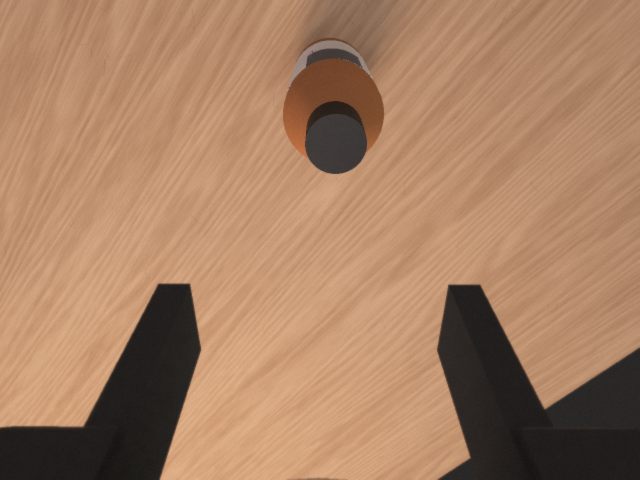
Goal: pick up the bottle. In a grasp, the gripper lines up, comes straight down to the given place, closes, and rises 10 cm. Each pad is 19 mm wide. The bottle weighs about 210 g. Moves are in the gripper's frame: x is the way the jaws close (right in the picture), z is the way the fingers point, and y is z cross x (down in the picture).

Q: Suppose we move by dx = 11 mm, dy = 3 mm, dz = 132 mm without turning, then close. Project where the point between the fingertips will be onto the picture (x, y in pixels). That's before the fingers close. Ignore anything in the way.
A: (343, 143)

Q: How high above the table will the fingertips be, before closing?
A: 146 mm

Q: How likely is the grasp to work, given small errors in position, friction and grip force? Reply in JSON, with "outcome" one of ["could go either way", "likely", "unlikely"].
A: {"outcome": "likely"}

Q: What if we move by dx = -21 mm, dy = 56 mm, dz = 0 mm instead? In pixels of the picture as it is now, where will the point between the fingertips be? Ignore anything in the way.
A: (245, 470)

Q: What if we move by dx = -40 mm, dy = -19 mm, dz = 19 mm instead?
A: (153, 203)

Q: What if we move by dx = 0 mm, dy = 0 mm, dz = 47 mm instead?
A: (319, 219)

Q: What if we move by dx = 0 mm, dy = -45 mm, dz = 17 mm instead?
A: (319, 92)
